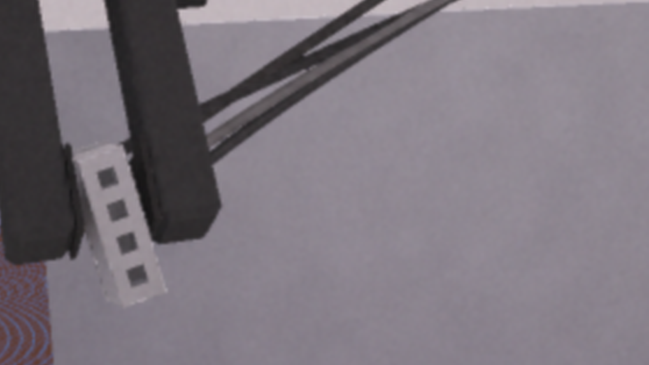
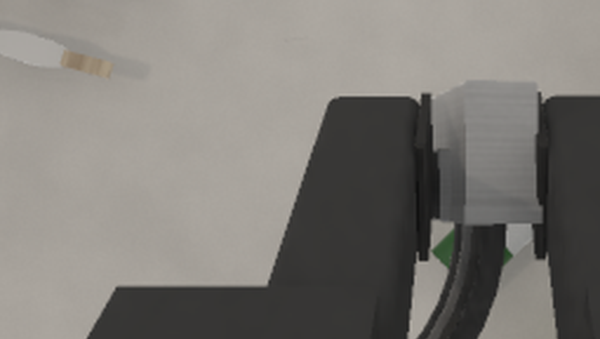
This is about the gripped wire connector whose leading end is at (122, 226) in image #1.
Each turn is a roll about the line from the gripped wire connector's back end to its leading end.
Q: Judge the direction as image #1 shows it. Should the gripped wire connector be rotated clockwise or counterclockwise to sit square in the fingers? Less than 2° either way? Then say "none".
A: clockwise
